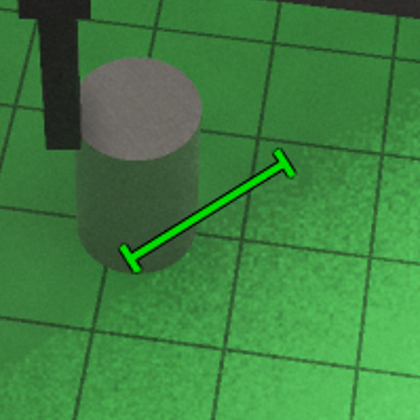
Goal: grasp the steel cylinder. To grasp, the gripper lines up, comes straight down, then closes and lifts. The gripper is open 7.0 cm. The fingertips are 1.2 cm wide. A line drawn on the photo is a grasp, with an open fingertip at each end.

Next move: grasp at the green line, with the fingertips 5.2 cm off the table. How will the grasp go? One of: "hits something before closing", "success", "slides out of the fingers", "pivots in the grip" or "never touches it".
never touches it
